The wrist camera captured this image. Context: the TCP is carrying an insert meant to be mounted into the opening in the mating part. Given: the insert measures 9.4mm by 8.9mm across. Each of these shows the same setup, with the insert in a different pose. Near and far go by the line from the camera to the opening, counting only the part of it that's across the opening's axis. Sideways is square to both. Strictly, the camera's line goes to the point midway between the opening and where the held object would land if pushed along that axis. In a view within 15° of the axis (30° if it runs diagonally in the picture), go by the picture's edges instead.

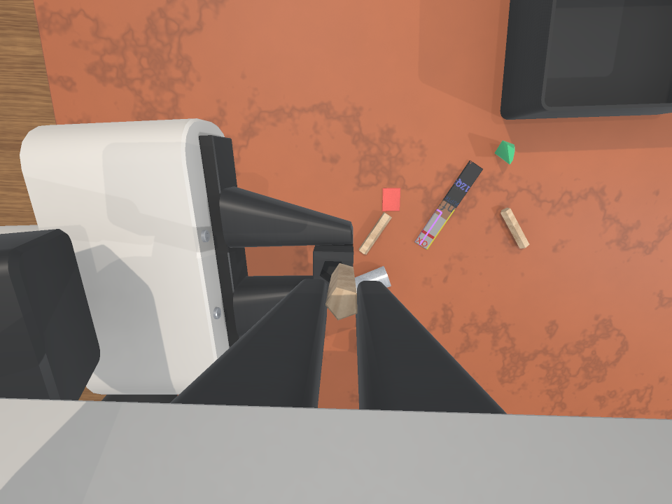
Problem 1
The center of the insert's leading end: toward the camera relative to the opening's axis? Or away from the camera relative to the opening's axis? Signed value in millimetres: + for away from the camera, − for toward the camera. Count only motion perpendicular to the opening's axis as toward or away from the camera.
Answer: -0.4
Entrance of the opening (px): (332,272)

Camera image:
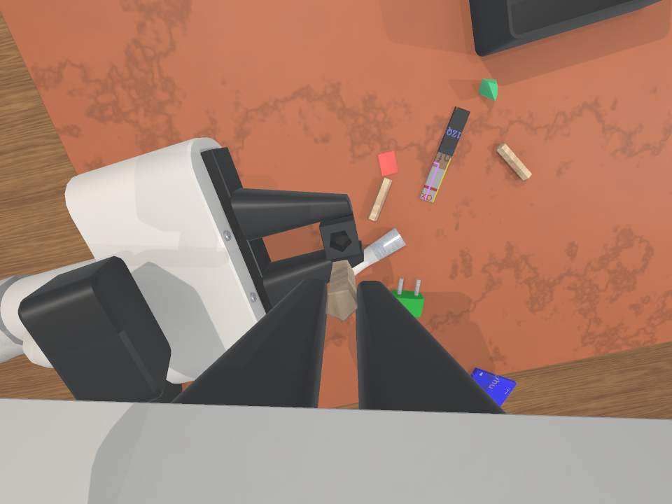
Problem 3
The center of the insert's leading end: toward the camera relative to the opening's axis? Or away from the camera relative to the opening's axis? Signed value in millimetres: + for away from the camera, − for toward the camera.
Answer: 3.6
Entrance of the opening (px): (339,241)

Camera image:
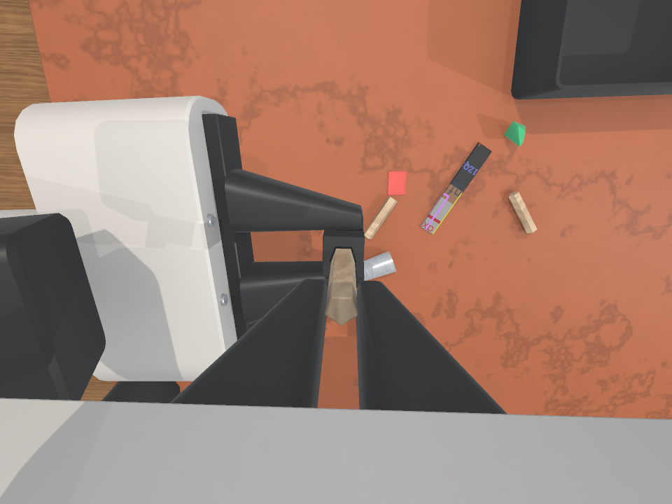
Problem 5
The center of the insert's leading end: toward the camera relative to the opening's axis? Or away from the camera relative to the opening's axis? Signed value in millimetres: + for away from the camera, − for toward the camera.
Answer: 0.0
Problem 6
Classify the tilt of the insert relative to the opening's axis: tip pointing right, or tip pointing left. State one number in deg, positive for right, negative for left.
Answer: 0.0
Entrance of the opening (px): (343,257)

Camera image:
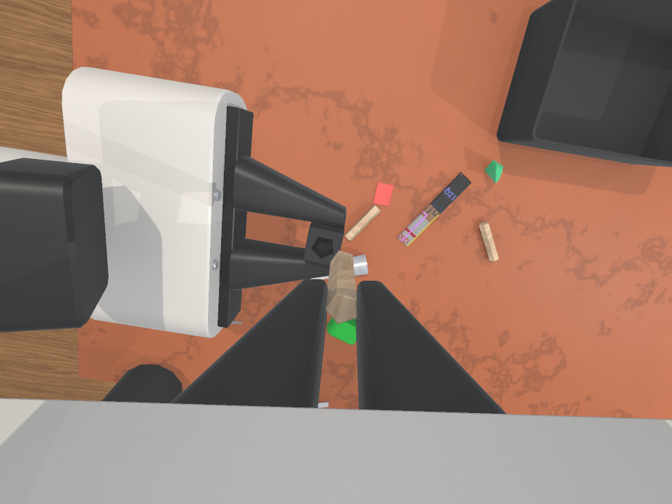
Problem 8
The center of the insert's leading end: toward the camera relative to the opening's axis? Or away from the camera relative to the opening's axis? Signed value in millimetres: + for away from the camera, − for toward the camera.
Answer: -3.3
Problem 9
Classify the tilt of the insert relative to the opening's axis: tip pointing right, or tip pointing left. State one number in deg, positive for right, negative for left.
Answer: -0.2
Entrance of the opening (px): (323,247)

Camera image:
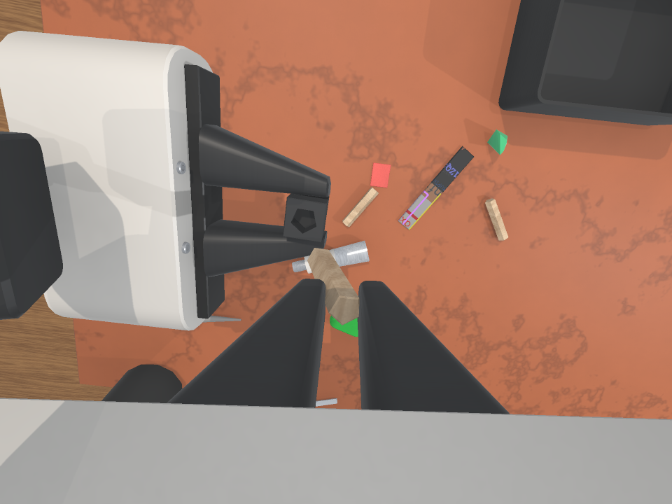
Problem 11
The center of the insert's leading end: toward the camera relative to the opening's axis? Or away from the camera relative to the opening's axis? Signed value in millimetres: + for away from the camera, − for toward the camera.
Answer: 8.6
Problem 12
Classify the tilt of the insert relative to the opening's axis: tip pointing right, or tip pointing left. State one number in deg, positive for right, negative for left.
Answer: -13.8
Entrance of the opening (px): (304,220)

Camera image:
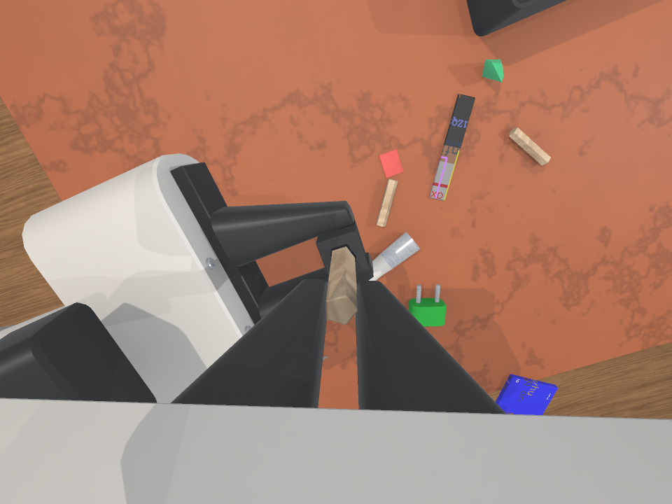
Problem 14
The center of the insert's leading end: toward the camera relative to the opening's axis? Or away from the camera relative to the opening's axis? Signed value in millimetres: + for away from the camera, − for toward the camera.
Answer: 0.0
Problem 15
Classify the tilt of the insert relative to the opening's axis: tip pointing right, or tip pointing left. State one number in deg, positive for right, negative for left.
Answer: 0.1
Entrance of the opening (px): (342,256)

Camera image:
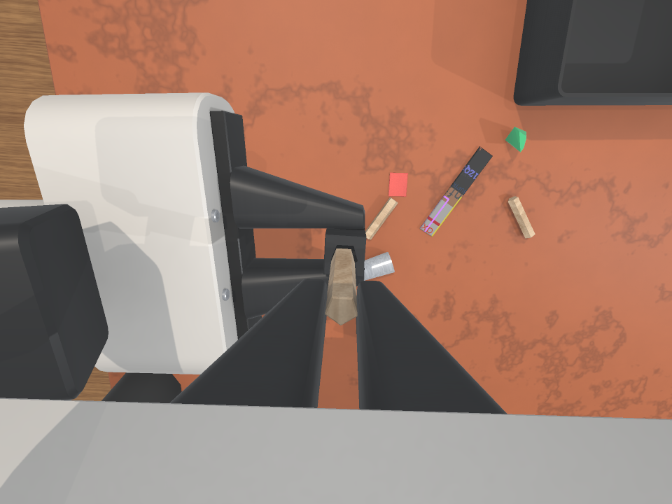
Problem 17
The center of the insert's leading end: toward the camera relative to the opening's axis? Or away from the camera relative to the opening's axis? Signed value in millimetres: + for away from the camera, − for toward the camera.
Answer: -0.2
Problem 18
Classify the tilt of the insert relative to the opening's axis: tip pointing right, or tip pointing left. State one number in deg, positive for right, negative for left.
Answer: -0.2
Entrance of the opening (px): (344,256)

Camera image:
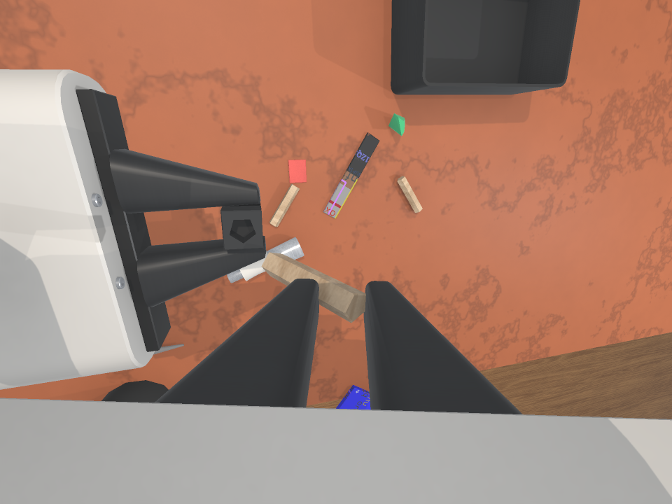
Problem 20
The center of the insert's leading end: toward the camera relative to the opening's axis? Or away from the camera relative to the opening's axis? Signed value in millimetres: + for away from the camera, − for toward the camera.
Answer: 6.3
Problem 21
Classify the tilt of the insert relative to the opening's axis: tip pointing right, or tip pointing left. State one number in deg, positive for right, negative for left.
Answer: -28.7
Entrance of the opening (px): (242,230)
